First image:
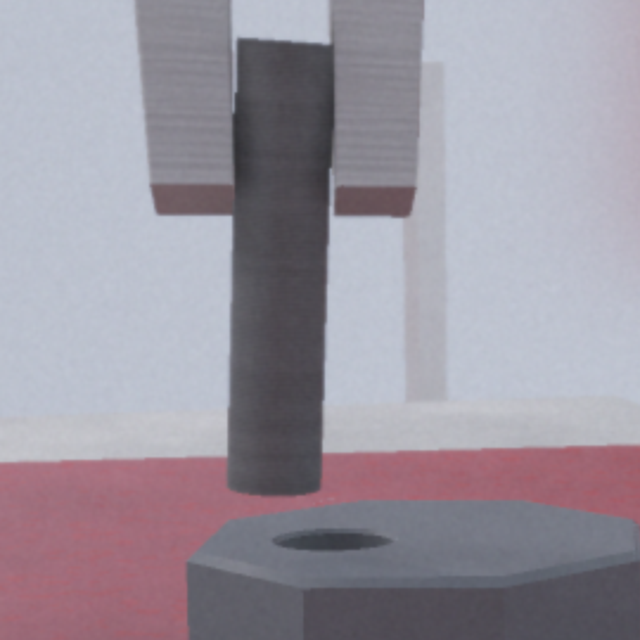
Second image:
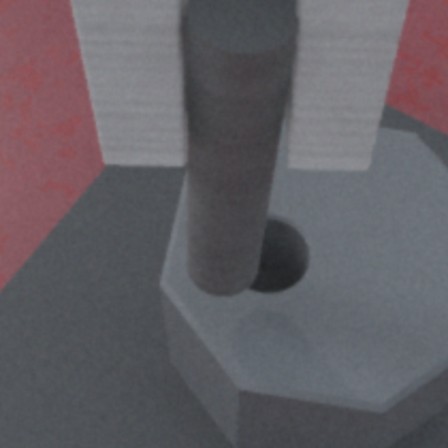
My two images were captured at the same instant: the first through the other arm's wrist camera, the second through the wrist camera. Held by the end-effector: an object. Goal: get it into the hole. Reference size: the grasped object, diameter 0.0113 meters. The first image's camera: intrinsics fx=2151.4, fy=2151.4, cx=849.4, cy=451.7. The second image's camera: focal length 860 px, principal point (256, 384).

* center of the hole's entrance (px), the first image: (335, 539)
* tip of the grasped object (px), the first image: (274, 487)
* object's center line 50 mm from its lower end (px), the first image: (285, 75)
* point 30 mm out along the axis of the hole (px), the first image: (331, 303)
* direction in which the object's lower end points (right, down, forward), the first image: [-0.07, 0.98, 0.17]
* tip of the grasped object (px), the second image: (222, 264)
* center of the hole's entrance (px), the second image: (267, 253)
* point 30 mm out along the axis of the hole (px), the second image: (276, 139)
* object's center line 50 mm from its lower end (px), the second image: (241, 36)
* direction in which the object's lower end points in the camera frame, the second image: [-0.08, 0.34, 0.94]
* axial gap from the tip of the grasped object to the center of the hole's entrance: 8.0 mm
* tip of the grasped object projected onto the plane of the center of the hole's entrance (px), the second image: (222, 289)
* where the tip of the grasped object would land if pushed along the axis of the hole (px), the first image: (275, 551)
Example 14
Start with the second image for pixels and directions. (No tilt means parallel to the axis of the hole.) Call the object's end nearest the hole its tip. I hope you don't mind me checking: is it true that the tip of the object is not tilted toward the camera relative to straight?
Yes
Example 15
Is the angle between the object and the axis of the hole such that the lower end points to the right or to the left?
left
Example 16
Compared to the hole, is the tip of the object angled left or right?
Left.
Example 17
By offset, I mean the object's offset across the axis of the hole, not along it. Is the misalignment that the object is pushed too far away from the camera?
No
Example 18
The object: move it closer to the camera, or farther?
Farther
